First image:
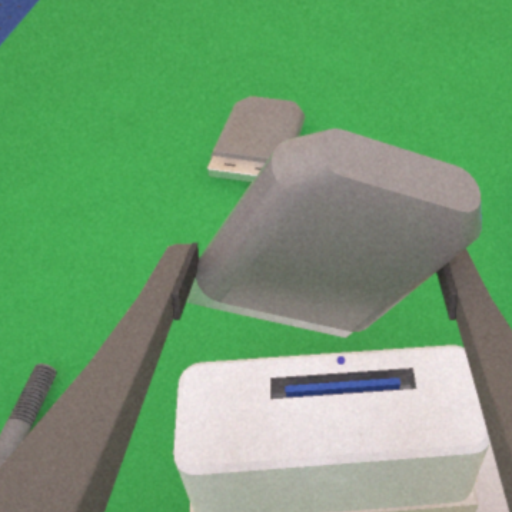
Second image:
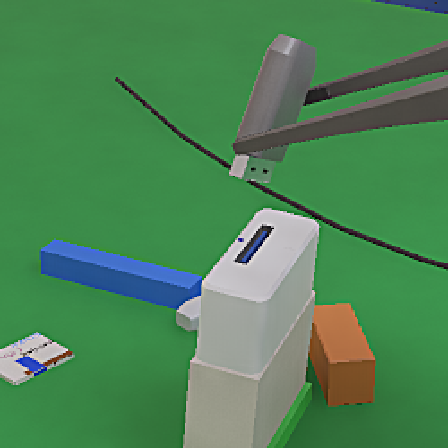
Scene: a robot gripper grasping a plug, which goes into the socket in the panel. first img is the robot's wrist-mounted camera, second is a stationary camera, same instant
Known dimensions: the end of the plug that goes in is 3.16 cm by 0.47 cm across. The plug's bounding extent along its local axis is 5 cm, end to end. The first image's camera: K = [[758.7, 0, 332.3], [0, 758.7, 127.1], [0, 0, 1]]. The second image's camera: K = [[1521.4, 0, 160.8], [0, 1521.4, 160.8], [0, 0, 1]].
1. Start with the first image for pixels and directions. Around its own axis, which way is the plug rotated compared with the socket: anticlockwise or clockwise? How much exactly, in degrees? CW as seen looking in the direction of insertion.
4.4° clockwise
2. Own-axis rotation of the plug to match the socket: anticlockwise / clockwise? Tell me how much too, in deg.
4.4° anticlockwise
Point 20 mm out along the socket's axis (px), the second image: (259, 194)
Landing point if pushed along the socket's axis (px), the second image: (241, 261)
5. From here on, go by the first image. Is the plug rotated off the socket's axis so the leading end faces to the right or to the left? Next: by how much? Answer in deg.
24.9° left
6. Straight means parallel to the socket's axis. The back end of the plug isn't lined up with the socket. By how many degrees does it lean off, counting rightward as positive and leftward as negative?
+24.9°
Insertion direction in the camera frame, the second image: [-0.06, 0.90, 0.43]
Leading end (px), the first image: (270, 309)
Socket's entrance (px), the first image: (343, 383)
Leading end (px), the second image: (249, 179)
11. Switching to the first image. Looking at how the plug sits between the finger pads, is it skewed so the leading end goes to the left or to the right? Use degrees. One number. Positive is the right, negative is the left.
-25.5
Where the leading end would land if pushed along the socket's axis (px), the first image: (278, 387)
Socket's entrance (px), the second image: (254, 244)
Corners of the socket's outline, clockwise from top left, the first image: (270, 377), (413, 367), (416, 389), (270, 399)
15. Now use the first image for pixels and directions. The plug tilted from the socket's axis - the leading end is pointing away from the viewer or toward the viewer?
Away
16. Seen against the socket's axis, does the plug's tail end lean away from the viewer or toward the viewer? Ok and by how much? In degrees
7.5° toward
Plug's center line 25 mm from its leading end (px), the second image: (273, 110)
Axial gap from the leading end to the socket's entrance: 32.4 mm
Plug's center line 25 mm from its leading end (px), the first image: (326, 250)
